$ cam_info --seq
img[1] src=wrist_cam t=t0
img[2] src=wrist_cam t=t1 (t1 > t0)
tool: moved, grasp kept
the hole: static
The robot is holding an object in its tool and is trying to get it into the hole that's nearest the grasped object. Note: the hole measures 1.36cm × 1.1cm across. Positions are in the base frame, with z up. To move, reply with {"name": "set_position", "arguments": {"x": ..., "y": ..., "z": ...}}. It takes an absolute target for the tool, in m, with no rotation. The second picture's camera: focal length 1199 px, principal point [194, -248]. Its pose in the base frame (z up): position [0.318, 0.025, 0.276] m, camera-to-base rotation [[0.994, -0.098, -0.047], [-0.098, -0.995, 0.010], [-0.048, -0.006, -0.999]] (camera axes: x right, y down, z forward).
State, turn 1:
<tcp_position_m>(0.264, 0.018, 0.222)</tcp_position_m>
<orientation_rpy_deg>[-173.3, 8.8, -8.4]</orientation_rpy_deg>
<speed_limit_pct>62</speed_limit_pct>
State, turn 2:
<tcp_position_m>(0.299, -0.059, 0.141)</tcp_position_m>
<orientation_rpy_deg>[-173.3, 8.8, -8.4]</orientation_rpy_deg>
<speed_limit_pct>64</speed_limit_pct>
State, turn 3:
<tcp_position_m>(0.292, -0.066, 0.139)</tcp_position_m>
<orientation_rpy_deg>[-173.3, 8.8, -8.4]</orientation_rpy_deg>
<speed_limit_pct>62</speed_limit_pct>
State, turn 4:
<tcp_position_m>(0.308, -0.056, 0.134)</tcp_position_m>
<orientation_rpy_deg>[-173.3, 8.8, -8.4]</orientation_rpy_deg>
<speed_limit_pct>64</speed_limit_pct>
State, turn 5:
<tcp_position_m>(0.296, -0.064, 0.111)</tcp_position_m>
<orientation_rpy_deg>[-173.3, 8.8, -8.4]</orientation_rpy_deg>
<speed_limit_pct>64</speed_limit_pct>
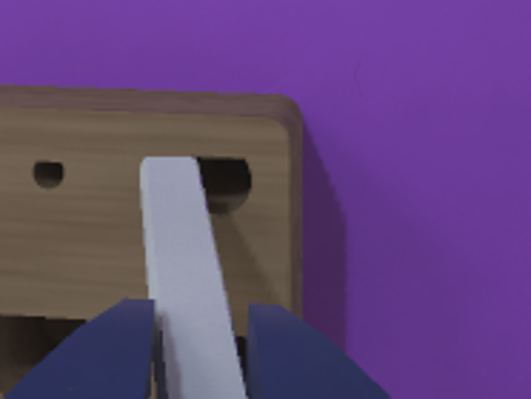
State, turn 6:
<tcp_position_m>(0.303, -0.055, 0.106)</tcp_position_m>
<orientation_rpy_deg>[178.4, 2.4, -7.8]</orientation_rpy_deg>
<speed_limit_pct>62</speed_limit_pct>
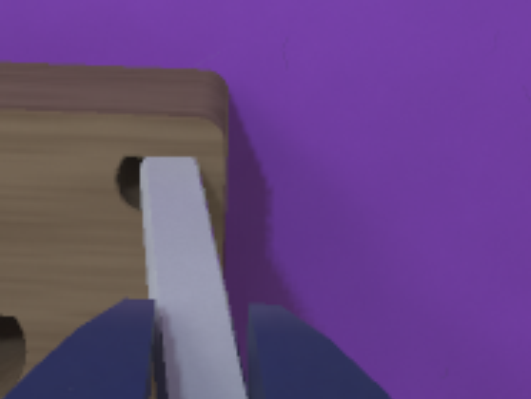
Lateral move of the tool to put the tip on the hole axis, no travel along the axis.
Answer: {"name": "set_position", "arguments": {"x": 0.299, "y": -0.056, "z": 0.106}}
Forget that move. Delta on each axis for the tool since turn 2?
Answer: (0.004, 0.004, -0.035)
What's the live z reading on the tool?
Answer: 0.106 m
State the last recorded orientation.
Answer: [178.4, 2.4, -7.8]
